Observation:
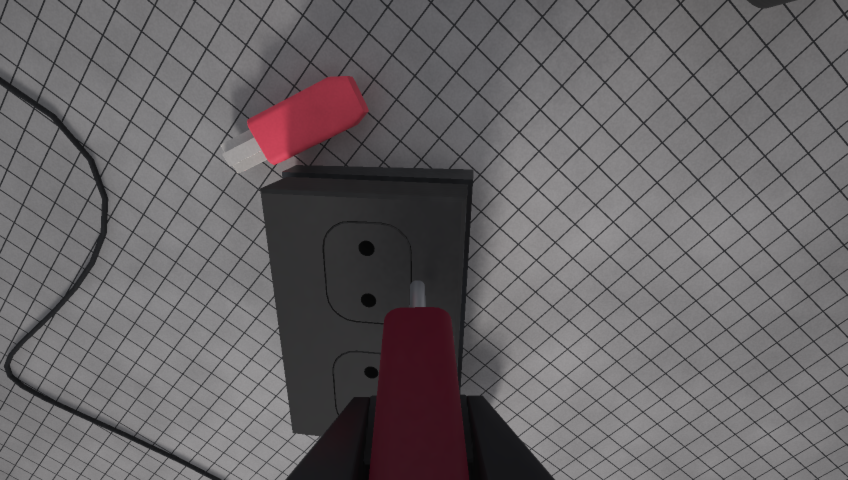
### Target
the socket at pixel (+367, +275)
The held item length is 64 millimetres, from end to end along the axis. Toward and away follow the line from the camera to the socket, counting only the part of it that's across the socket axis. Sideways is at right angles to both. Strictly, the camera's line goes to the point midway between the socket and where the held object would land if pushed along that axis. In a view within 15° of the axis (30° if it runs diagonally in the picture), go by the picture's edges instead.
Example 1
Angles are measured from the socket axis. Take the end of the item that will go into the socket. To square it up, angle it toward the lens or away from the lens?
Away from the lens
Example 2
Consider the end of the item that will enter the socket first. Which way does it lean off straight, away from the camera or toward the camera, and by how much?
Toward the camera, 7°
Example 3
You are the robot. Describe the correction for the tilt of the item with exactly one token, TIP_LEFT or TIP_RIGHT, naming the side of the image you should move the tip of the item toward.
TIP_RIGHT
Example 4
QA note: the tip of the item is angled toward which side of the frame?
Left
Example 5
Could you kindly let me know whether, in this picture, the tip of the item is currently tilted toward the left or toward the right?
The tip is tilted toward the left.
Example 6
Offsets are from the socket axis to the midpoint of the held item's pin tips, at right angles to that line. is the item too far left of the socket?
no
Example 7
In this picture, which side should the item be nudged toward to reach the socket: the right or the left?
It should be nudged toward the left.
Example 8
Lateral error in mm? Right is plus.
19.2 mm
